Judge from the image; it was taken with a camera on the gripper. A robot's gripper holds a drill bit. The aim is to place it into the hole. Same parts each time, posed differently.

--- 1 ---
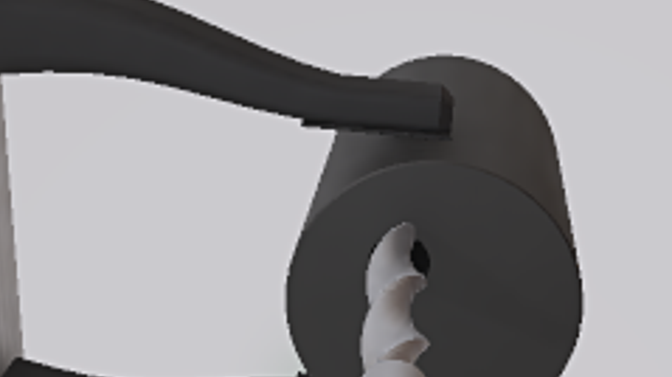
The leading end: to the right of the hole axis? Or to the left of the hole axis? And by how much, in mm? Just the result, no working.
1 mm left
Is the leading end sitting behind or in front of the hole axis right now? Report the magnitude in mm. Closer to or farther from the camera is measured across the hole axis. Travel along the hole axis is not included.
3 mm in front
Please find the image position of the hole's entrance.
(399, 262)

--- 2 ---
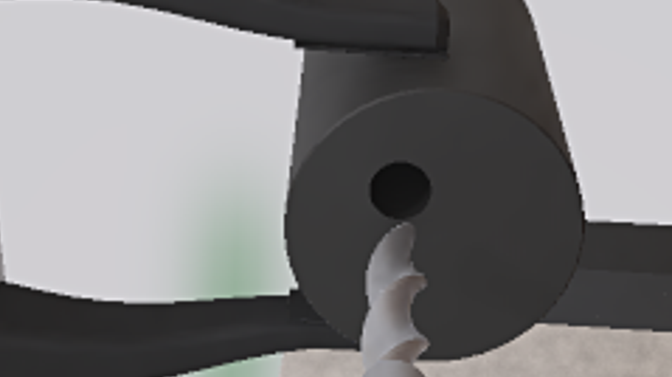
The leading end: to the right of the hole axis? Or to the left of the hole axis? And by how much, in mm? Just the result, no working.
1 mm left
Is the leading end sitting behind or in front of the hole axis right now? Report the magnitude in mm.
7 mm behind
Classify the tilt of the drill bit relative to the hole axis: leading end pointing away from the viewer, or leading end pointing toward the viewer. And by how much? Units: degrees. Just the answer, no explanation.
8° away
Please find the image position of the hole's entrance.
(400, 191)

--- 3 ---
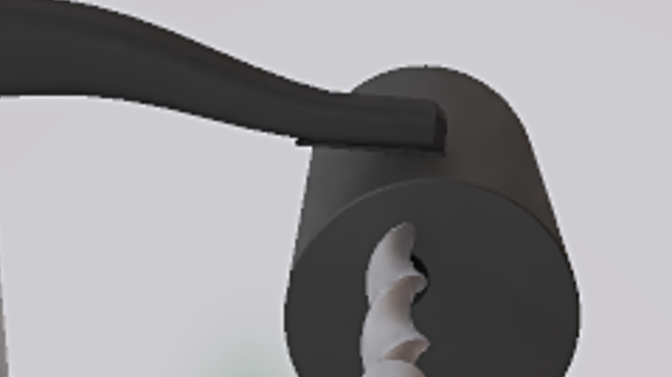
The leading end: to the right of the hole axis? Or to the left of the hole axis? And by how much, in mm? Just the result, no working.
0 mm
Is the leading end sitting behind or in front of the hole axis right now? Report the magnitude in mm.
5 mm in front
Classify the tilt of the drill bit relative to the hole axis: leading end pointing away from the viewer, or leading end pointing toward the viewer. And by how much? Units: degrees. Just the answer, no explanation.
0°
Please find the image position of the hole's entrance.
(398, 280)

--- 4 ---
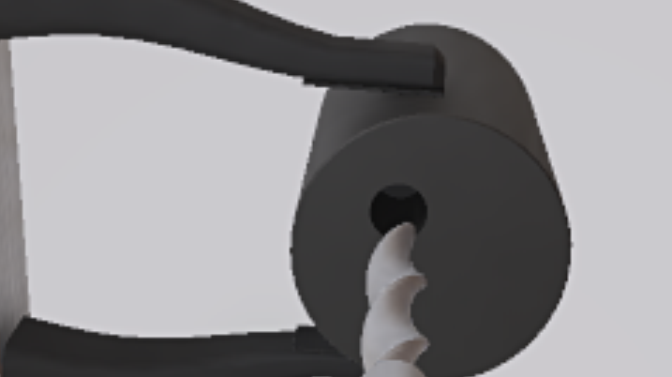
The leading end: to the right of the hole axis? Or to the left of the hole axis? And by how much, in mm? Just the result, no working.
0 mm
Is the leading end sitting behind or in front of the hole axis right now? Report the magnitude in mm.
0 mm
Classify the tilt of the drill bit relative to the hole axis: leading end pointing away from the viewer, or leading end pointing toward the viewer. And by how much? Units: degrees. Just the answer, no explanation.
0°
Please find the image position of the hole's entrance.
(398, 212)

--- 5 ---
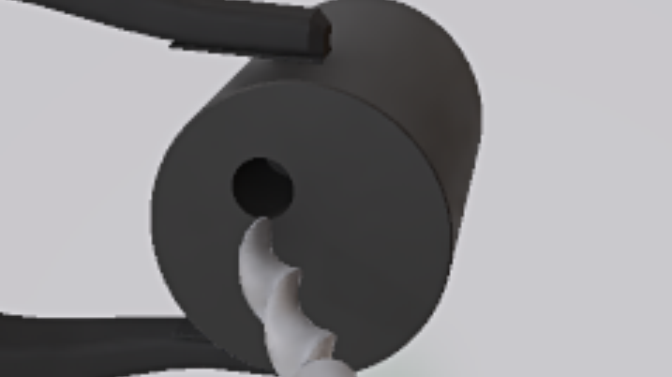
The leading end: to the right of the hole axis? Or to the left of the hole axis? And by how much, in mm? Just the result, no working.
1 mm left
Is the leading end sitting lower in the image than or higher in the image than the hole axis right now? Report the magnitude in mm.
7 mm lower
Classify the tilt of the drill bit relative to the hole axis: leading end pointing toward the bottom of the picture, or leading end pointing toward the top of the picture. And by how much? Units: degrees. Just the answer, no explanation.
2° up
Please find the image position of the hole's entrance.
(262, 188)

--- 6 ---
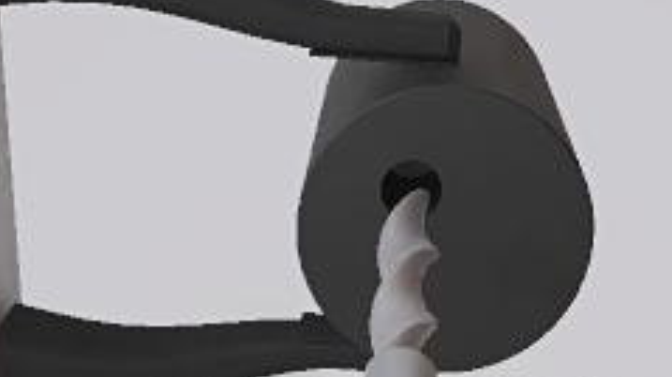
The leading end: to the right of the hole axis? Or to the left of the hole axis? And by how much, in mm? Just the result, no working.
0 mm
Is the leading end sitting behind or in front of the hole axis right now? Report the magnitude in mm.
1 mm behind
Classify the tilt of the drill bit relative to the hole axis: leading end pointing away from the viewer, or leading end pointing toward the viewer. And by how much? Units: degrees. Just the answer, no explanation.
4° toward
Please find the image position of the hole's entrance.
(411, 190)

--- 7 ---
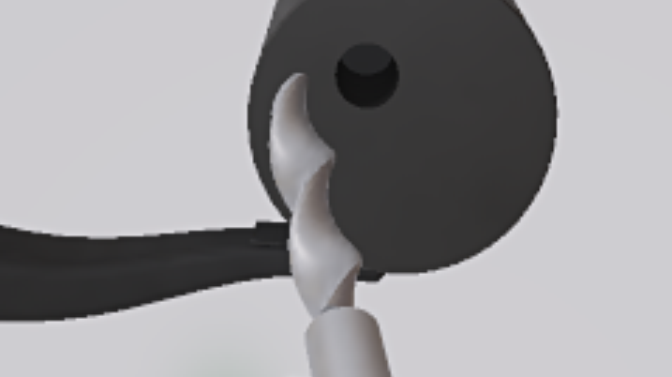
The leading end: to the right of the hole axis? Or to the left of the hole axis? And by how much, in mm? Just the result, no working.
11 mm left
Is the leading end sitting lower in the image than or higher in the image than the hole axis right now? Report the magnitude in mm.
0 mm
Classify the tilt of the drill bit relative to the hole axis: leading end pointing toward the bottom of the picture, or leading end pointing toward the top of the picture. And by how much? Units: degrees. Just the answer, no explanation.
18° up
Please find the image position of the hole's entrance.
(367, 76)
